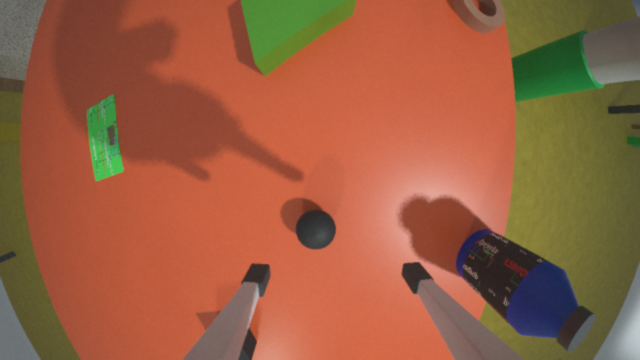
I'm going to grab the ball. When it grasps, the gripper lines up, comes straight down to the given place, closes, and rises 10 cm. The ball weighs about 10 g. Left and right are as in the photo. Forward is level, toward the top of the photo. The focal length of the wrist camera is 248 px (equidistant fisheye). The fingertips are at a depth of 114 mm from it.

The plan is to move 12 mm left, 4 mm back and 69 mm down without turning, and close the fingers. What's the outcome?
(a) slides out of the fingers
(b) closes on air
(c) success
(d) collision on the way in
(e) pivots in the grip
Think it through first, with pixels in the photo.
Open fingertips: (272, 231) and (357, 232)
Their height above the table: 26 mm
Way in: clear.
The fingers overlap it by 6 mm from their tips.
They meet a corner or a slope.
That's too steep for friction to hold.
Answer: a
